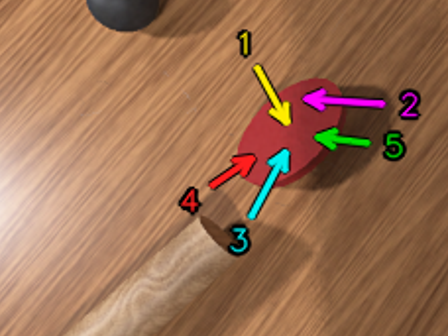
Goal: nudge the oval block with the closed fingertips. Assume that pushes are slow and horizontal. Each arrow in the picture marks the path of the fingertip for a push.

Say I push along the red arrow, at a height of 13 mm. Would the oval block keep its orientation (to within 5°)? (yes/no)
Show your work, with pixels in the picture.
The push goes from [212, 185] to [252, 158].
In the picture, it goes mostly right.
The center of mass is at [293, 133].
The push's line passes through the center of mass.
Pushing right, through the center of mass, slides it with almost no turn.
Answer: yes
